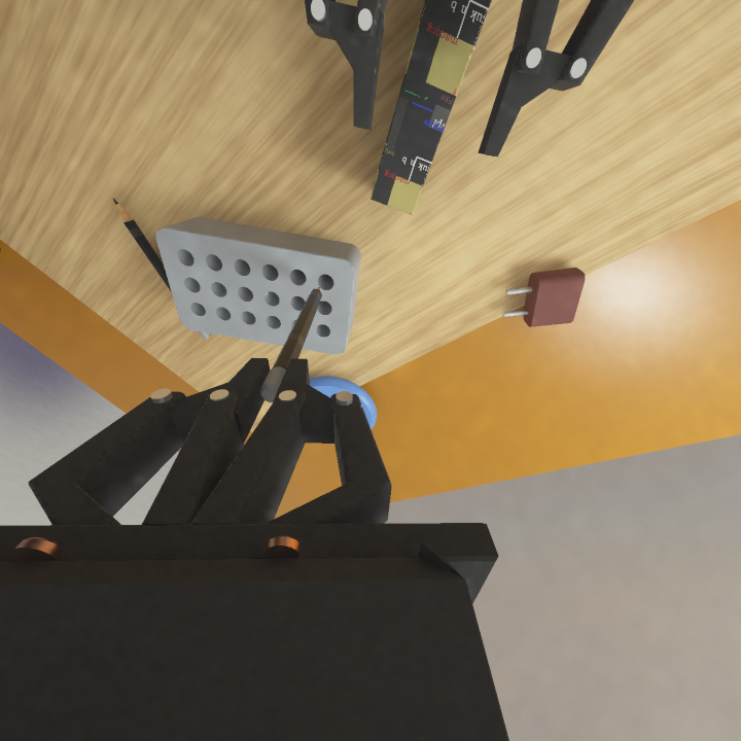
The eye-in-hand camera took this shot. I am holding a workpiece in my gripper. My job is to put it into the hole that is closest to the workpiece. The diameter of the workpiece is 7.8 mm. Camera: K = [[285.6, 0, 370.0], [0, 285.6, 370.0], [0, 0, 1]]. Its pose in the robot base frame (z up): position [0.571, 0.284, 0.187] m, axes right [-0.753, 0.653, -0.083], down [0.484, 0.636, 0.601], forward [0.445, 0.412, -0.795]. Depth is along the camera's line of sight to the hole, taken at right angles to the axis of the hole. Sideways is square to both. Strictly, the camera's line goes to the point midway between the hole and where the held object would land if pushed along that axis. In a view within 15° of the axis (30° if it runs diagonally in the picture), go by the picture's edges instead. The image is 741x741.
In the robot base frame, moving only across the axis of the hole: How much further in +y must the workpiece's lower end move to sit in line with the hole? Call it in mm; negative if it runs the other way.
1.2
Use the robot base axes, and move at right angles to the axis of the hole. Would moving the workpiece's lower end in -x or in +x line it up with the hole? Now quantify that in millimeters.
-x, 3.0 mm
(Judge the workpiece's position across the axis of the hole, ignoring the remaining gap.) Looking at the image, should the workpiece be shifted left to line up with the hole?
No
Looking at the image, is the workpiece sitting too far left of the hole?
Yes
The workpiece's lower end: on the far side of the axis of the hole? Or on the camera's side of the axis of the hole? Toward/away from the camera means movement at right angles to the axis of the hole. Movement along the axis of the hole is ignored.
far side
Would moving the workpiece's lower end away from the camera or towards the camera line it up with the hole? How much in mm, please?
towards, 2.6 mm
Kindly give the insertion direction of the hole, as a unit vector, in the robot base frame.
[0.00, 0.00, -1.00]
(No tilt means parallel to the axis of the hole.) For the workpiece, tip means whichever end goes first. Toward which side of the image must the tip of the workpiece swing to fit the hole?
Right
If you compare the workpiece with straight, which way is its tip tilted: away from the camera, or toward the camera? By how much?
Away from the camera, 8 degrees
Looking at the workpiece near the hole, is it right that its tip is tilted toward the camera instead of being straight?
No
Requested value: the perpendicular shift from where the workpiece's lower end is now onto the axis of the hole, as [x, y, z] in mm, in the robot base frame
[-3.0, 1.2, 0.0]
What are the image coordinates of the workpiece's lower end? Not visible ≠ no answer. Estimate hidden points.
(319, 287)
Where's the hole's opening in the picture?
(325, 282)
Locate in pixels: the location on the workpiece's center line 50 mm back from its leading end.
(307, 314)
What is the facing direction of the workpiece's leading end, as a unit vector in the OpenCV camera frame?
[-0.03, -0.53, 0.85]
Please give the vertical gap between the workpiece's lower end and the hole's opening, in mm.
6.8 mm
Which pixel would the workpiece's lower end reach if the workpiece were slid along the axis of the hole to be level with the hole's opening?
(321, 283)
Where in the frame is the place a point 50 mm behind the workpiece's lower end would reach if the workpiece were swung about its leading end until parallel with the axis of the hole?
(298, 321)
